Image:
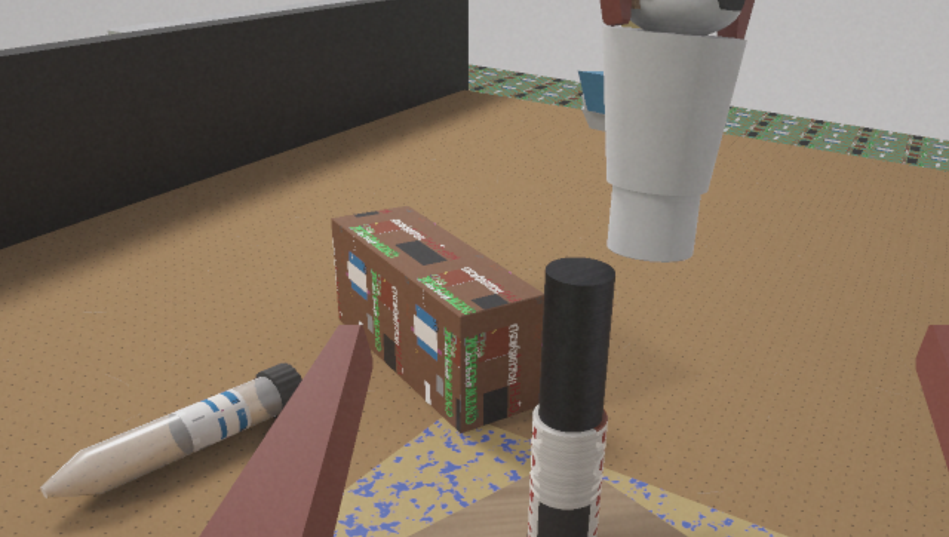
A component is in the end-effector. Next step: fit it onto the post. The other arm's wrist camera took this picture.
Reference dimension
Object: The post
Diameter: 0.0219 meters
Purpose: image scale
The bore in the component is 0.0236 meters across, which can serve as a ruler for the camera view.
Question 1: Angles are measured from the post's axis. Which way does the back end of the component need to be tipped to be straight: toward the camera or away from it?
The back end needs to be tipped toward the camera.
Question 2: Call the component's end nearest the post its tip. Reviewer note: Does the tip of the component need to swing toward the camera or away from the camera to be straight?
The tip needs to swing 6.9° away from the camera.
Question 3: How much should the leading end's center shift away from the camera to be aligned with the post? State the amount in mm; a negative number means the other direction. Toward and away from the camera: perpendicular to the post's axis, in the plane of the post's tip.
-13
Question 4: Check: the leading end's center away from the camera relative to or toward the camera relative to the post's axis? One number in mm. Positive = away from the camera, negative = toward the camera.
13
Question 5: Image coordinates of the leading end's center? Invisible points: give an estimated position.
(649, 250)
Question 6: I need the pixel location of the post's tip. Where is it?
(580, 270)
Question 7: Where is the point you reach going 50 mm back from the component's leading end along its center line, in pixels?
(668, 87)
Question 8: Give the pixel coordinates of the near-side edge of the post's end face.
(578, 285)
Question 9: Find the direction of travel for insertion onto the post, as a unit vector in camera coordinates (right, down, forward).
[-0.08, 0.87, 0.48]
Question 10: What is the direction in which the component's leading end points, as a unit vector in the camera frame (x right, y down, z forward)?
[-0.09, 0.92, 0.37]
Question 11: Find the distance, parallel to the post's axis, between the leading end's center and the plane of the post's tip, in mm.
4 mm
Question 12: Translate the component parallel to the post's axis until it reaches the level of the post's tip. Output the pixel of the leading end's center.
(648, 260)
